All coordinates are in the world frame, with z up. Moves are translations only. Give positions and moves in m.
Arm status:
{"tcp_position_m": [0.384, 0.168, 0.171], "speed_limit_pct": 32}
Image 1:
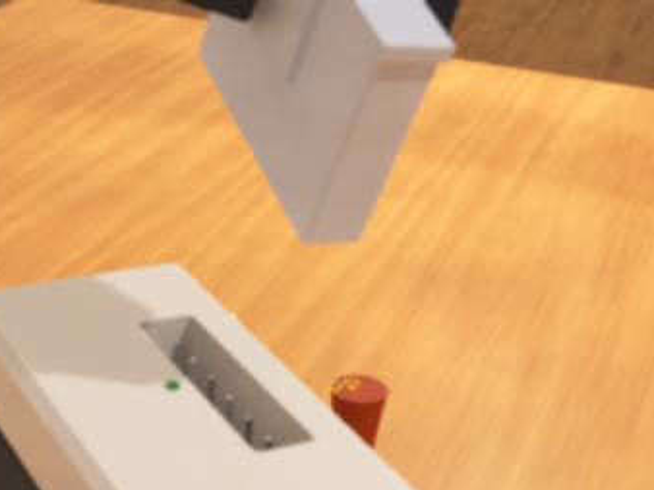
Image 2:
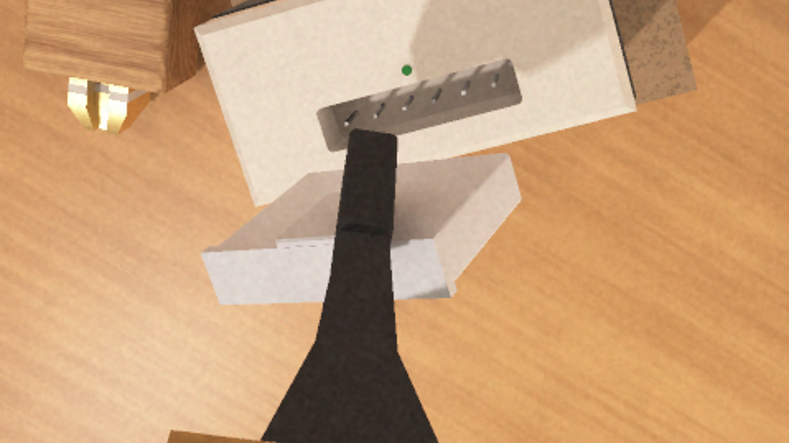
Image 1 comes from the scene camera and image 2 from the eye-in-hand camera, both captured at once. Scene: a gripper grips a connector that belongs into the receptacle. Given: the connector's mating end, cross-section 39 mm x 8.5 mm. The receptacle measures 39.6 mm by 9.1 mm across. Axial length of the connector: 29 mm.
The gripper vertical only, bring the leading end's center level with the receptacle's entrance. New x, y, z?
[0.384, 0.168, 0.138]

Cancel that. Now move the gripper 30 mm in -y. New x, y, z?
[0.384, 0.138, 0.171]
